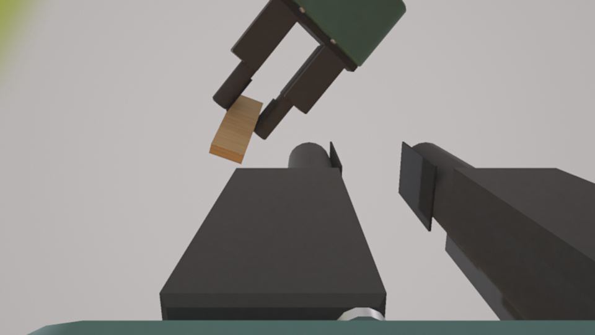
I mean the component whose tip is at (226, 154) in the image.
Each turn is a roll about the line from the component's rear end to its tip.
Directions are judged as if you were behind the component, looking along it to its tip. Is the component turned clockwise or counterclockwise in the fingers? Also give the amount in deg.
clockwise, 23°
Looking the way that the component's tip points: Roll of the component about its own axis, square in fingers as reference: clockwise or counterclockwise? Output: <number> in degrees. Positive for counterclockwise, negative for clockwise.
-23
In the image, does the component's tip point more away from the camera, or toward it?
toward
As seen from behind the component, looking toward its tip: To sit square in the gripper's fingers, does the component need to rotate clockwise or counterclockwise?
counterclockwise
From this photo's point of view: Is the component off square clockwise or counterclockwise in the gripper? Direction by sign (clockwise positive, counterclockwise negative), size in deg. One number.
-23
